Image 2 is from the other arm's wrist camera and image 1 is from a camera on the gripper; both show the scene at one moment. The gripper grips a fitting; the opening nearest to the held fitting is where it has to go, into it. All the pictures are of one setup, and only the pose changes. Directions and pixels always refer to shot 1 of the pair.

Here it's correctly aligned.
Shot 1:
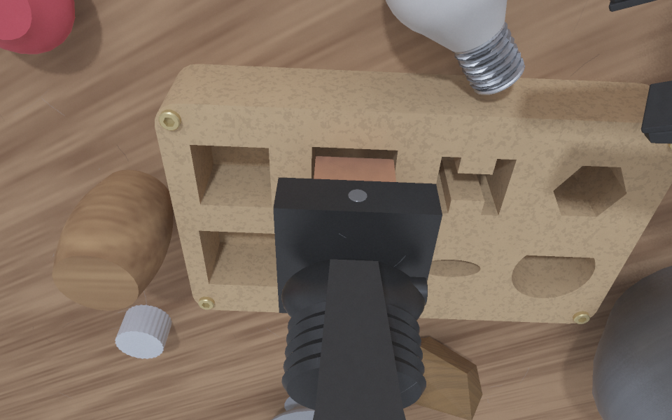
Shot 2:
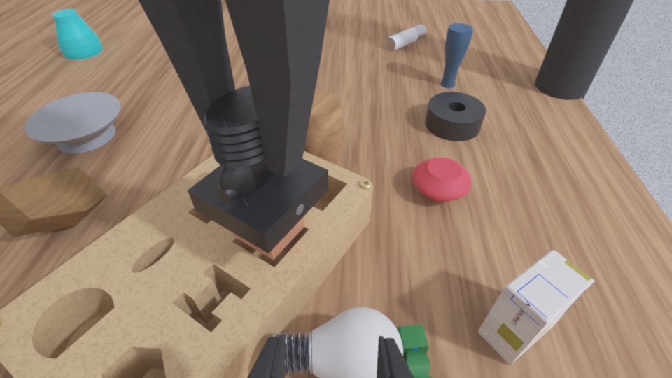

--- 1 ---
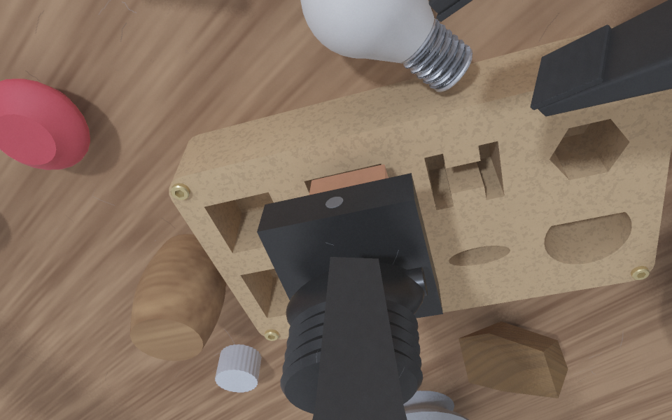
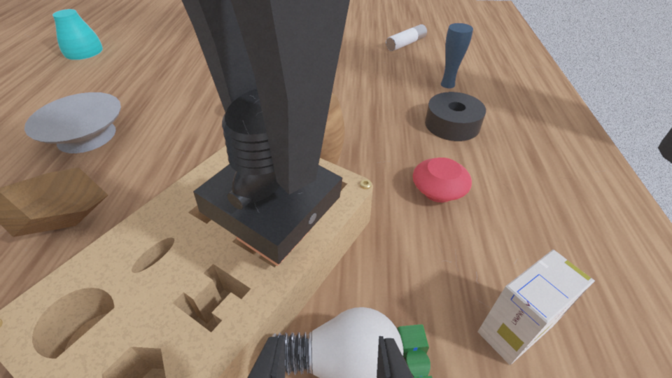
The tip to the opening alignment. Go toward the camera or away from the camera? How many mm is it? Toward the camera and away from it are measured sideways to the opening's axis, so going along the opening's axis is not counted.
Away, 6.7 mm
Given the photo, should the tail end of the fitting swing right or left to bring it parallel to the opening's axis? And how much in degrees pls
Right, 2 degrees
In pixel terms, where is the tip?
[357, 200]
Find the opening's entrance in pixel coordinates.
[352, 202]
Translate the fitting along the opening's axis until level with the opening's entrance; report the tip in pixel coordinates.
[357, 187]
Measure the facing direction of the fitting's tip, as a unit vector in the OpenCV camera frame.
[0.06, -0.58, 0.81]
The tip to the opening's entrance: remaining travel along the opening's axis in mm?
7.2 mm
